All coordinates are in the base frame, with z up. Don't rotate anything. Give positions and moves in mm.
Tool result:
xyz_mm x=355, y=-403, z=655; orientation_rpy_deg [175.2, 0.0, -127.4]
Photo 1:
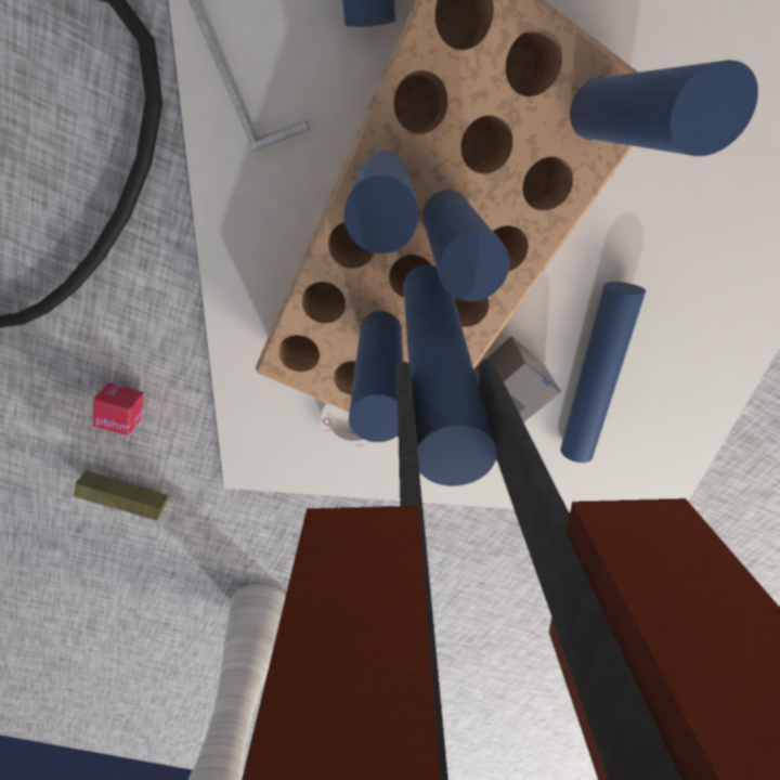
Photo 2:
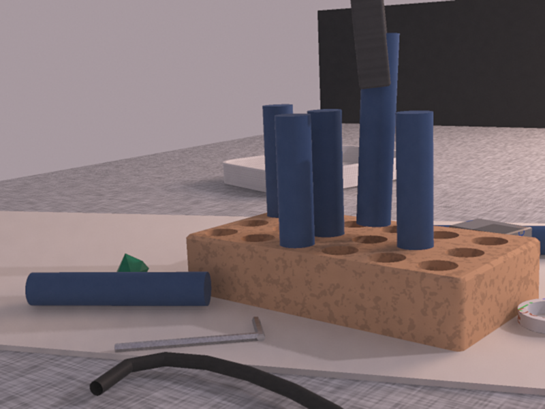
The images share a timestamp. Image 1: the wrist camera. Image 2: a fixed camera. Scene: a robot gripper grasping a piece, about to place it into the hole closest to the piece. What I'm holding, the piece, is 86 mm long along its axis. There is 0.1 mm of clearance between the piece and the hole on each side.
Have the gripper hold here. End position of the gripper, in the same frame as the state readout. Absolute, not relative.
x=355, y=-403, z=655
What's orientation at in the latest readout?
[175.2, 0.0, -127.4]
